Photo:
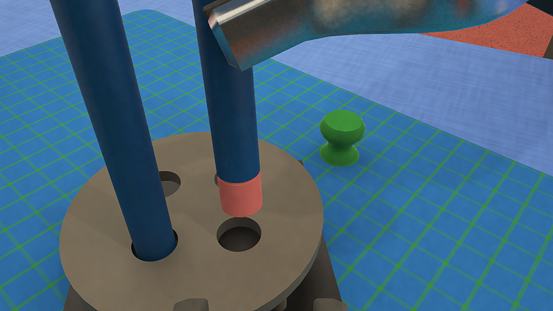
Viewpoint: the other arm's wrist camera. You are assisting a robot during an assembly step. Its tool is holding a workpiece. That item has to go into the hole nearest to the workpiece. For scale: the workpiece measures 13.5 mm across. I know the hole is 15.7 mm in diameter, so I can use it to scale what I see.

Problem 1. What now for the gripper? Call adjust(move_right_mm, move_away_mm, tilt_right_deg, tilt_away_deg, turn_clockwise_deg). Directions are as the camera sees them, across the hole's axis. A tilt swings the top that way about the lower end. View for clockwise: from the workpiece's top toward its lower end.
adjust(-1.9, 0.4, 1, -7, 0)
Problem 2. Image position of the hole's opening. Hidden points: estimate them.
(238, 233)
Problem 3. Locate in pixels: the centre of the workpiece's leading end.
(242, 205)
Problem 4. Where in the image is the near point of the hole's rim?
(240, 251)
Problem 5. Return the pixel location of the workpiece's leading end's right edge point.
(259, 203)
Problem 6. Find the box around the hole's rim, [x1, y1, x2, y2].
[216, 216, 261, 251]
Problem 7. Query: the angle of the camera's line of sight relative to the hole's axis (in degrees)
40
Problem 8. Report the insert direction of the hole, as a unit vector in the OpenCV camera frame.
[0.00, 0.76, 0.65]
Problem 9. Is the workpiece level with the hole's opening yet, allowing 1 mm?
no
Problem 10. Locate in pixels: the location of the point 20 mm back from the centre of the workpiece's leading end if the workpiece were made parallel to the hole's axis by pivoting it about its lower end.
(238, 159)
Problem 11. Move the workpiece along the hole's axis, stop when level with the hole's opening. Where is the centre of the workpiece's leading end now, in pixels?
(244, 233)
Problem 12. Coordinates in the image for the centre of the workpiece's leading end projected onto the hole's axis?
(236, 205)
